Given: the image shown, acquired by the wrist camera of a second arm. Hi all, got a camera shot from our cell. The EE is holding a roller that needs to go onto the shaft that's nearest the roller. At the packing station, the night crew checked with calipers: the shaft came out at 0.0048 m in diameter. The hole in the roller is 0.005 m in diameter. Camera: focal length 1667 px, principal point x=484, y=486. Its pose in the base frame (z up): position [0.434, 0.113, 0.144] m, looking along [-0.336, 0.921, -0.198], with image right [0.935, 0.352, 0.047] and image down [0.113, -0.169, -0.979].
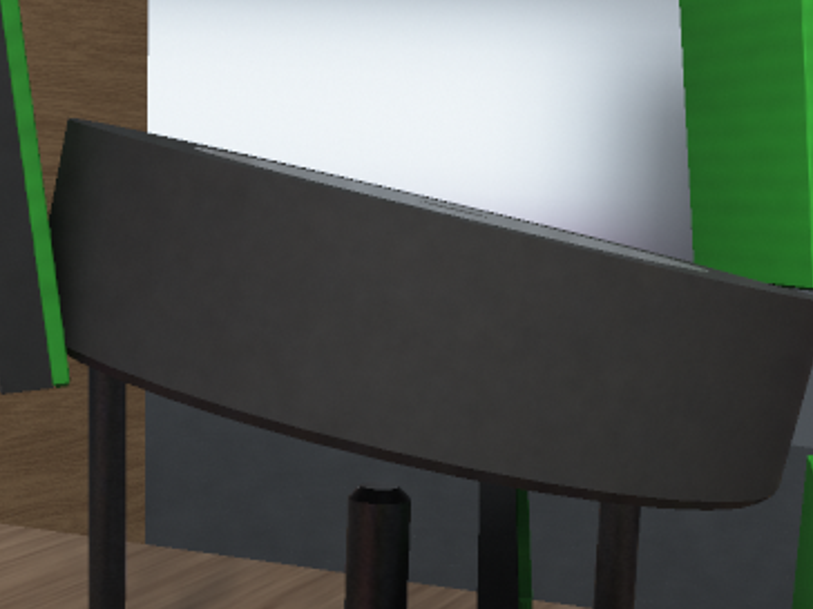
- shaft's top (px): x=379, y=485
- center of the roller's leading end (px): x=409, y=402
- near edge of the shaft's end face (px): x=379, y=489
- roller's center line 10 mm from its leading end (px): x=440, y=269
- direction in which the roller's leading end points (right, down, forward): [-0.23, 0.96, 0.17]
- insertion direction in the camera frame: [-0.05, 0.98, 0.20]
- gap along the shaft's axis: 6.6 mm
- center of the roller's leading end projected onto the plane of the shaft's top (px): x=405, y=490
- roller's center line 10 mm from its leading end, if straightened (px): x=414, y=265
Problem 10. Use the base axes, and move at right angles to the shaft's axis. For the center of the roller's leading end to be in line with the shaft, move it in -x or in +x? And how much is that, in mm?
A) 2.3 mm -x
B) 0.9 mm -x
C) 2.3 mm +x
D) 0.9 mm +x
A
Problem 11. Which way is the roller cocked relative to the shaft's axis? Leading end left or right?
left
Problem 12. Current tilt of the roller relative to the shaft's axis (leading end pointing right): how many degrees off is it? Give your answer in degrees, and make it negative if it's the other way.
-11
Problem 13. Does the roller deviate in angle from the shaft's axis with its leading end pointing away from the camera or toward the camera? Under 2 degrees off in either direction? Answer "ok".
ok
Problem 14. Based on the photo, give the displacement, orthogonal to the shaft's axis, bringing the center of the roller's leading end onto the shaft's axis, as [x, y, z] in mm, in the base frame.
[-2.3, 0.4, 0.0]
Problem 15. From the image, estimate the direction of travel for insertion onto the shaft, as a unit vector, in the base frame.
[0.00, 0.00, -1.00]
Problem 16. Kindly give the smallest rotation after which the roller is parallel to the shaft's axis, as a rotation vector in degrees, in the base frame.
[5, -10, 0]
